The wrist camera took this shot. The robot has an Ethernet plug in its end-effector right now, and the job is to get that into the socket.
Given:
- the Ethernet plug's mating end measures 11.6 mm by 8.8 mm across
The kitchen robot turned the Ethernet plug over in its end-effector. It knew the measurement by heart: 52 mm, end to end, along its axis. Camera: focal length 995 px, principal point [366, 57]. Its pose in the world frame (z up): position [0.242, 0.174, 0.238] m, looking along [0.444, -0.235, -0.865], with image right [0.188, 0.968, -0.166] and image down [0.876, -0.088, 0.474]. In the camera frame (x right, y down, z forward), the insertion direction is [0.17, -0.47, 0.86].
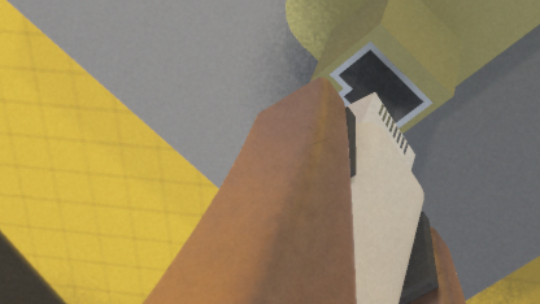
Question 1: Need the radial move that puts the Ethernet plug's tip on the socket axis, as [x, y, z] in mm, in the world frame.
[-1.3, -0.9, 0.0]

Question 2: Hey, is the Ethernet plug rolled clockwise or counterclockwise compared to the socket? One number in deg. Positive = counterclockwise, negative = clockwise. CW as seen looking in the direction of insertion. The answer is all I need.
-12

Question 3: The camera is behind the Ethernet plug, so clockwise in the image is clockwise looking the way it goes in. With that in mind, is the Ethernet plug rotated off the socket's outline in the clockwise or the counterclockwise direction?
It's rotated off in the clockwise direction.

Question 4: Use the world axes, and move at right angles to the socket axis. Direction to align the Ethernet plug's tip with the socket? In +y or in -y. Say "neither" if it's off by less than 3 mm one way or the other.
neither

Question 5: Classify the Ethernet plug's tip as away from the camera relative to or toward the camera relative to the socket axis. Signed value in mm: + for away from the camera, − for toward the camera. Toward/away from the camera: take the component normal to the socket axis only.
0.8

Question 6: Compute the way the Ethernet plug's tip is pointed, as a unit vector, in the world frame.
[0.12, -0.02, -0.99]

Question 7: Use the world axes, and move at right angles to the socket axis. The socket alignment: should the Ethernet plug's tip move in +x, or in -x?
-x

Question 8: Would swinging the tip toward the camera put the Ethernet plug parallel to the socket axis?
yes

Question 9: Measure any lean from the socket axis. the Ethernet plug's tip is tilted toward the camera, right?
no
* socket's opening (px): [381, 88]
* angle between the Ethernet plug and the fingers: 11 degrees
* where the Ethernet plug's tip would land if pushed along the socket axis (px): [387, 95]
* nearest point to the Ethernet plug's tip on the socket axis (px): [369, 125]
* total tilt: 7 degrees
